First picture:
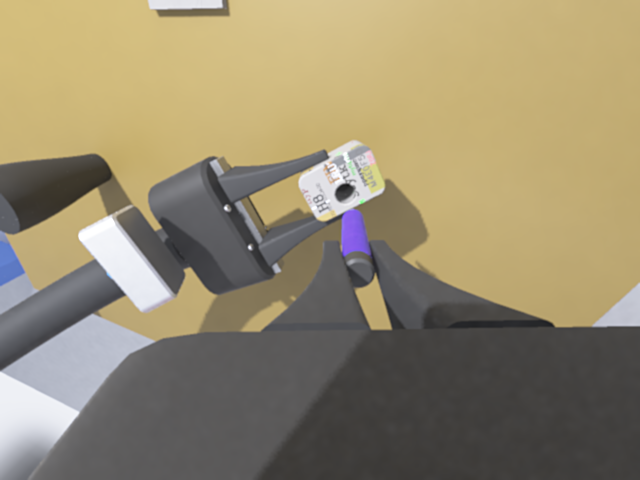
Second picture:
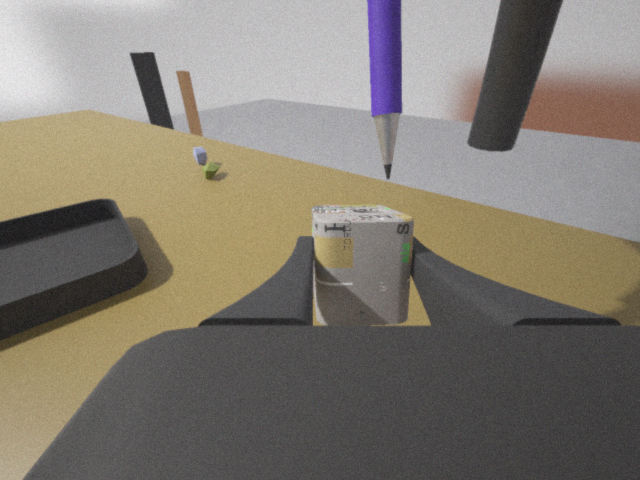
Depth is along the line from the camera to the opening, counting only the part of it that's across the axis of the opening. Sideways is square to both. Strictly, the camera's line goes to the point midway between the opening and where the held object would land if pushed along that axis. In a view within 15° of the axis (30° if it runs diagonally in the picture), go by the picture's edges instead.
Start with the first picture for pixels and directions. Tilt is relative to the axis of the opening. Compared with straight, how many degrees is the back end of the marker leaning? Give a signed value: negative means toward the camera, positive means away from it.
-5°
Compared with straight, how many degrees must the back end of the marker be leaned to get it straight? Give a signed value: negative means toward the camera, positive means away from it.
+5°
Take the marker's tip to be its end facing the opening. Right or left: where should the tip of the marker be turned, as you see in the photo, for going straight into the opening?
left
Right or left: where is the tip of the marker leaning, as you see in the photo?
right
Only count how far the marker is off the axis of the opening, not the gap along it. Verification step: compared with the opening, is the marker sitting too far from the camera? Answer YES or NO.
YES
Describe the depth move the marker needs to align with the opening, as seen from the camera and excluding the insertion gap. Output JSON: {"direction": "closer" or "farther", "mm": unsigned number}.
{"direction": "closer", "mm": 7}
